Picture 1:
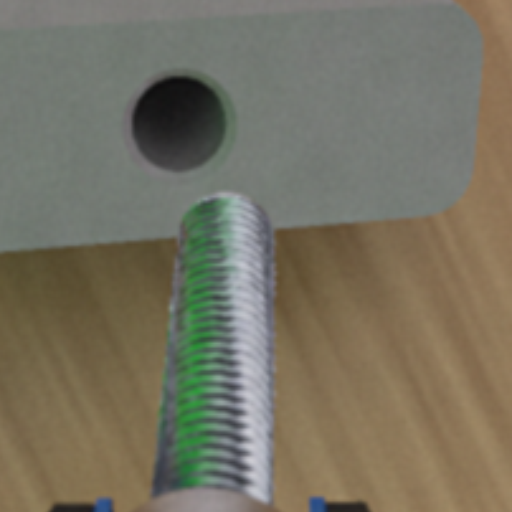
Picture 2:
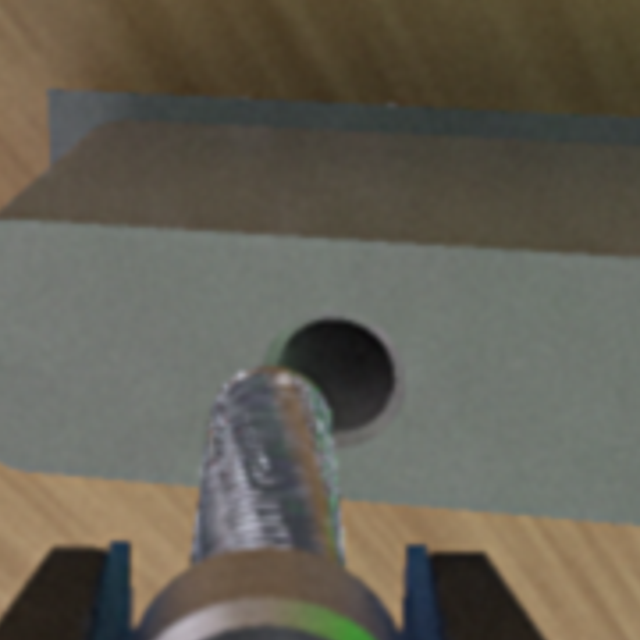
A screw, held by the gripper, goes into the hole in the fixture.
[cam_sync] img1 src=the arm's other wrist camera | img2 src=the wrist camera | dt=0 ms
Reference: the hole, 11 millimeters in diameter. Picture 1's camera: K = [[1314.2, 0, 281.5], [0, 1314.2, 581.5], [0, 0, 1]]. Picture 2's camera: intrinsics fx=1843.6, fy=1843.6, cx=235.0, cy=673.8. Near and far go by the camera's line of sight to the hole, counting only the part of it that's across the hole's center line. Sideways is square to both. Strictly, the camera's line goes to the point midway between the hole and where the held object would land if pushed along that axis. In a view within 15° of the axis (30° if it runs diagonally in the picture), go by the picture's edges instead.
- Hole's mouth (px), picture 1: (180, 128)
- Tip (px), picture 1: (226, 234)
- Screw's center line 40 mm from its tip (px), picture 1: (213, 481)
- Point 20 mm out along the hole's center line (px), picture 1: (205, 192)
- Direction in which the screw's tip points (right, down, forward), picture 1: [0.00, -0.69, 0.72]
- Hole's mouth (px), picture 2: (333, 380)
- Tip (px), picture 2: (269, 424)
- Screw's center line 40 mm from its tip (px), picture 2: (267, 610)
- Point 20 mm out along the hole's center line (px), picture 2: (293, 466)
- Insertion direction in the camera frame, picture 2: [0.21, -0.49, 0.85]
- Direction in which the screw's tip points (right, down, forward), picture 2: [0.02, -0.40, 0.92]
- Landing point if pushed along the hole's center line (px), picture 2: (315, 336)
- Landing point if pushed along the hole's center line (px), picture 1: (197, 161)
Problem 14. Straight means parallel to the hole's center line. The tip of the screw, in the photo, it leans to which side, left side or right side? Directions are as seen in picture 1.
right
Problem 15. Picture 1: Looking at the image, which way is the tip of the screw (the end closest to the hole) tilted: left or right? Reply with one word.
right
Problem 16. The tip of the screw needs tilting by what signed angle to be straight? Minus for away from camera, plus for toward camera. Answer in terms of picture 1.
-2°
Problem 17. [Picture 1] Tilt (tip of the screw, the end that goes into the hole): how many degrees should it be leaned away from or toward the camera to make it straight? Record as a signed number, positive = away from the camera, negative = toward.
2°
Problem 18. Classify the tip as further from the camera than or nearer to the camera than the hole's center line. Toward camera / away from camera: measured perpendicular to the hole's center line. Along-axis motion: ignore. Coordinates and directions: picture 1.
Further
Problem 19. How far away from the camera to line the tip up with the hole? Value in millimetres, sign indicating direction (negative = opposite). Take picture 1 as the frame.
-4.4
